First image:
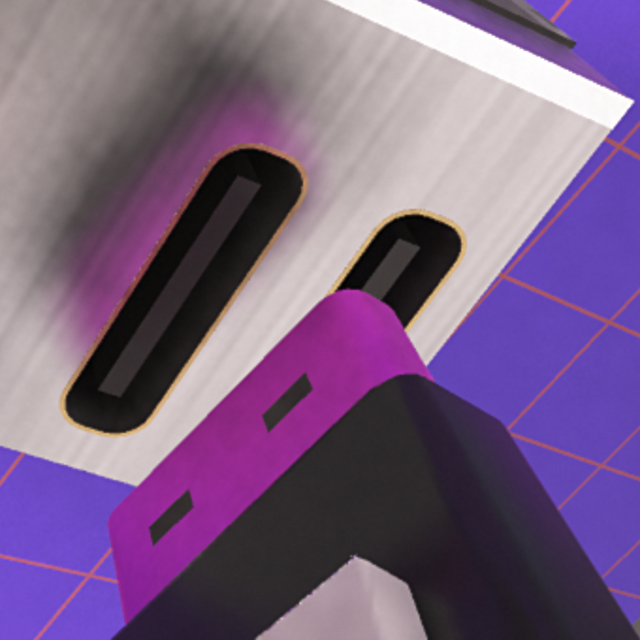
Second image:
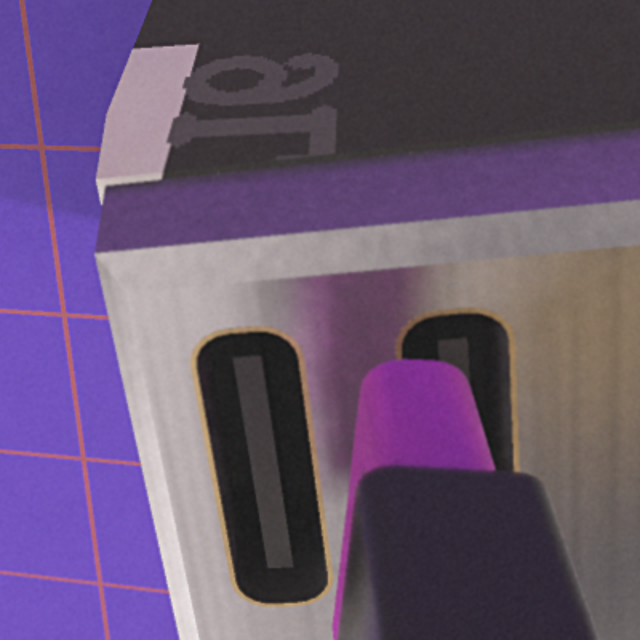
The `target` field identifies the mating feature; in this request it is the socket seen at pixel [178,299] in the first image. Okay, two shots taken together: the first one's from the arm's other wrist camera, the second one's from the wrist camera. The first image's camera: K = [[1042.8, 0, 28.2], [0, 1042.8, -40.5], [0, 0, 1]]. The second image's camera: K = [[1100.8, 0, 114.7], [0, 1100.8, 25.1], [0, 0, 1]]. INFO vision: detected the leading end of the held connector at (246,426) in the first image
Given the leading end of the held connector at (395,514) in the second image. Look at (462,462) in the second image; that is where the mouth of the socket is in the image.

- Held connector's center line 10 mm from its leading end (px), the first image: (293,560)
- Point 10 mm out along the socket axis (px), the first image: (213,407)
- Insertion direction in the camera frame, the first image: [-0.09, -0.39, 0.92]
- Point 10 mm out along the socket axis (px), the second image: (495,588)
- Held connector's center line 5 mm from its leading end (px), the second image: (408,583)
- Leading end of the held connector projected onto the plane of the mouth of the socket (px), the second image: (380,434)
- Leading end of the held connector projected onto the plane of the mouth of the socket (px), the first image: (220,352)
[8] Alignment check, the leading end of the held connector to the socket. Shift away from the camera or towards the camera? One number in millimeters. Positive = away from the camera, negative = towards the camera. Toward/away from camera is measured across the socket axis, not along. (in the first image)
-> -6.1
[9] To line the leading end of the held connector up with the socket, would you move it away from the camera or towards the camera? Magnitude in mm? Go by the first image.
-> Towards, 6.1 mm
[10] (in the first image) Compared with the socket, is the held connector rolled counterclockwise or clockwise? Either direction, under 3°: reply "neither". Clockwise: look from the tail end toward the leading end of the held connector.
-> Clockwise
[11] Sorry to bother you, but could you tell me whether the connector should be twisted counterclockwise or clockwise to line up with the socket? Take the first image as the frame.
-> Counterclockwise
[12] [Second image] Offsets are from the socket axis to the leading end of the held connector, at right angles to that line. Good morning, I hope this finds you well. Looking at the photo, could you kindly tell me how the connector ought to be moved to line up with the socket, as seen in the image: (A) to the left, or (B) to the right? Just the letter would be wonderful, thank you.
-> B
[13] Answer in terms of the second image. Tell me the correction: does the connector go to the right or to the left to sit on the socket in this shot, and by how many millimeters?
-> To the right, 5.1 millimeters
